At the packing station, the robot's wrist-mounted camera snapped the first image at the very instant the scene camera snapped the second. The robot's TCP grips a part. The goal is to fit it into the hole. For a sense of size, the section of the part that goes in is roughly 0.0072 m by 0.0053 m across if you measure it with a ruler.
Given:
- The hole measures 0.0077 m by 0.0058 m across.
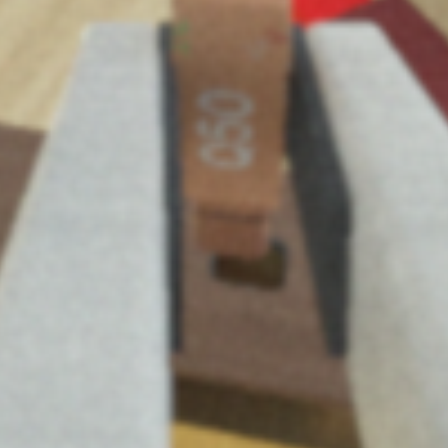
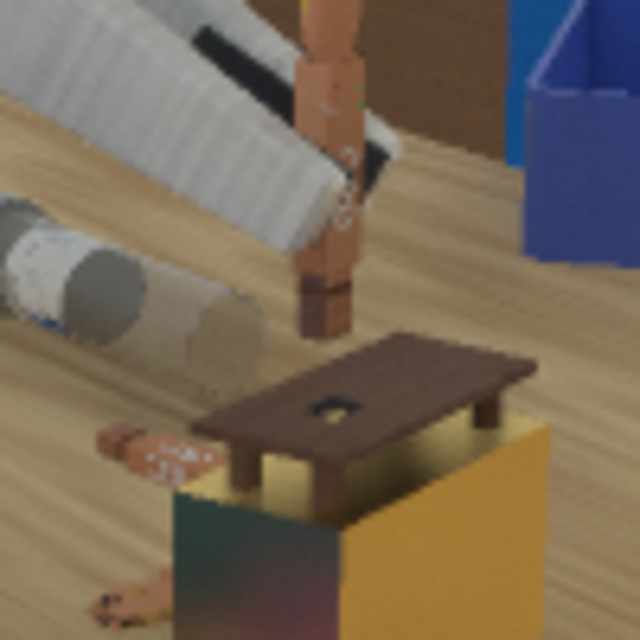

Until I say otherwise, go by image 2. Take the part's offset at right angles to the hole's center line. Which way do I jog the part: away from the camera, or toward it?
toward
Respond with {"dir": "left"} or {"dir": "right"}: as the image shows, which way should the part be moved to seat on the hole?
{"dir": "right"}
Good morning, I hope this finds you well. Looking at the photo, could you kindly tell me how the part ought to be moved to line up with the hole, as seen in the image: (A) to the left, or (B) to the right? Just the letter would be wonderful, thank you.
B
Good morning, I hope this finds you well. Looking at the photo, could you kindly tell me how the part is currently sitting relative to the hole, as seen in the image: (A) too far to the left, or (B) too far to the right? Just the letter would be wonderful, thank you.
A
